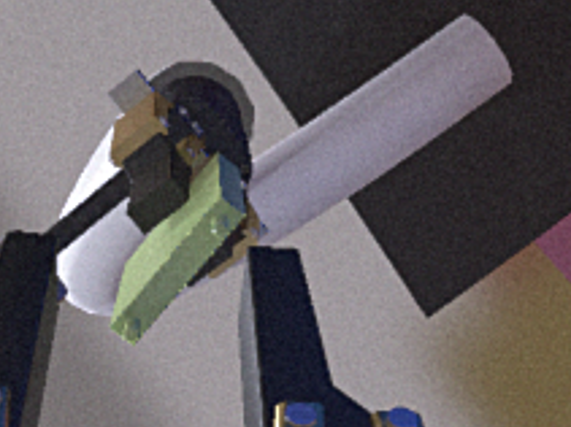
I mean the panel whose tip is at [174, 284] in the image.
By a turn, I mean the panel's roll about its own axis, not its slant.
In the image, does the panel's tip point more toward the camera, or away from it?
toward
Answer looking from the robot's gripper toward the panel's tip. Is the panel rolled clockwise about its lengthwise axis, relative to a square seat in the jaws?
yes
